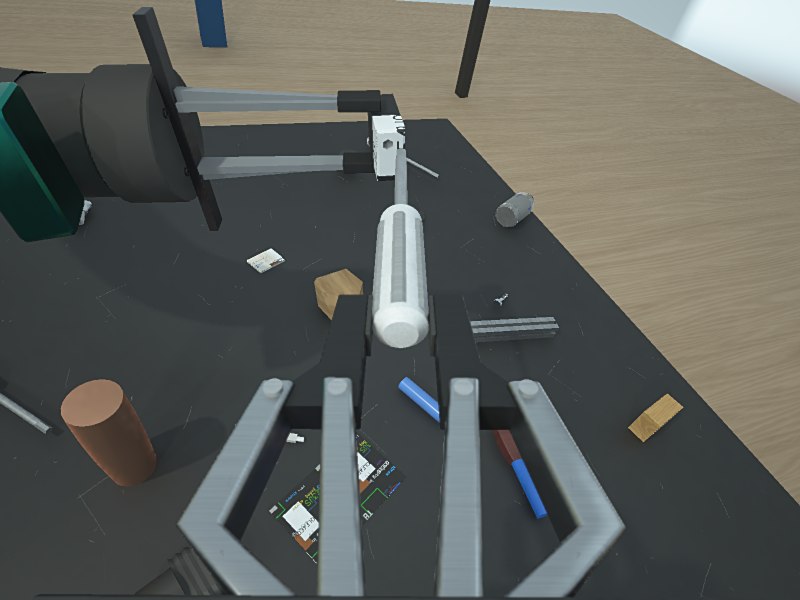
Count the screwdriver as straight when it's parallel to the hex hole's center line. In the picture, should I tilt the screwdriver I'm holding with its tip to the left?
Yes

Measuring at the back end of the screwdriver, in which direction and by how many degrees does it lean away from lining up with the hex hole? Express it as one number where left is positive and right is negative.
+7°

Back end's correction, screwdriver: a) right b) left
a

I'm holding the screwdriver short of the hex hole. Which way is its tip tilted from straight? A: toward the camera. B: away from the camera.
B

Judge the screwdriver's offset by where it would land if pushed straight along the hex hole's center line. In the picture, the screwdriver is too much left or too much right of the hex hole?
Too much right

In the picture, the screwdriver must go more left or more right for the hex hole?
More left

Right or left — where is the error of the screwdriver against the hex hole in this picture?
Right
